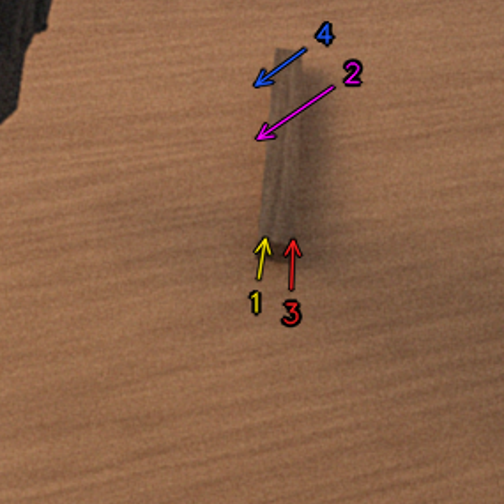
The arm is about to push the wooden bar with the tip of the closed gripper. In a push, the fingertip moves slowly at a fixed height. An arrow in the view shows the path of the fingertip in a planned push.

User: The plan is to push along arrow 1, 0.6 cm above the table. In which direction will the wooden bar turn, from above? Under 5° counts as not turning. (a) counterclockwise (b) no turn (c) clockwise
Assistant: b
